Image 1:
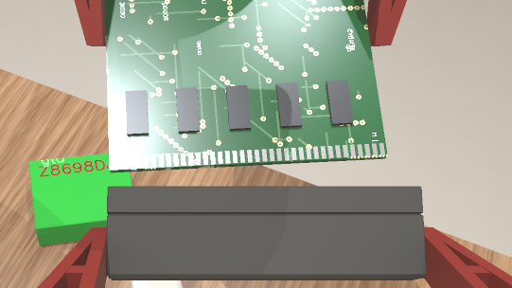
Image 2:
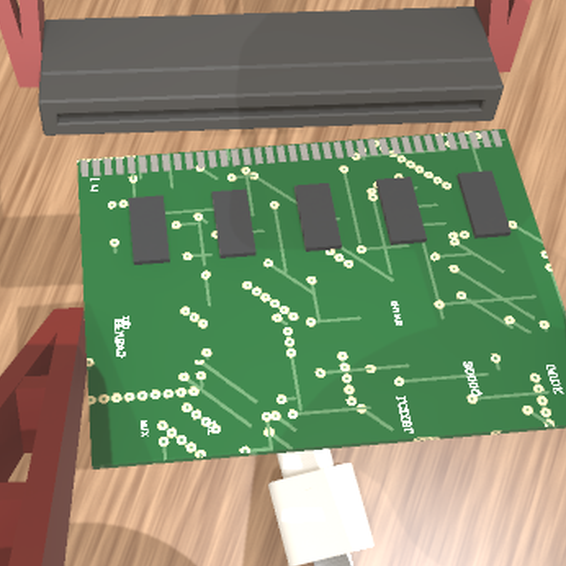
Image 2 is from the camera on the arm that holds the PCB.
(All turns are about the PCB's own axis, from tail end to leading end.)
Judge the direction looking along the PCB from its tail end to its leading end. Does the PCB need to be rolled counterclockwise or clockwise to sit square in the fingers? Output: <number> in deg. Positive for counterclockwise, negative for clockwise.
0
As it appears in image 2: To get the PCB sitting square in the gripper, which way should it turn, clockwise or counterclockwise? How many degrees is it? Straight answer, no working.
0°
